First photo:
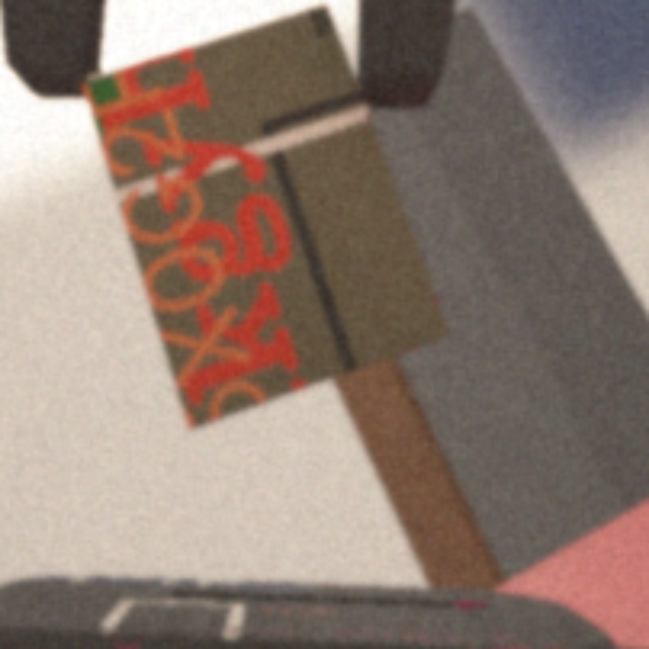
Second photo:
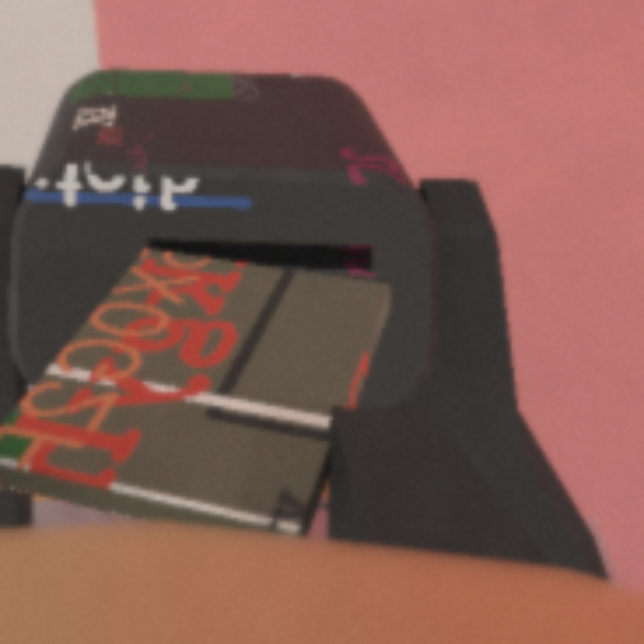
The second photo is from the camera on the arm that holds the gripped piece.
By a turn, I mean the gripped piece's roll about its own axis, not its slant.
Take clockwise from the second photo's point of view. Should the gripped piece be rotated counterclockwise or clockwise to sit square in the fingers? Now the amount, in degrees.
clockwise, 5°

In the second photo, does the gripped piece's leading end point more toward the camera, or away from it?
away

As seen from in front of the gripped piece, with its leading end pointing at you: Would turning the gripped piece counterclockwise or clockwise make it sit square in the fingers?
counterclockwise
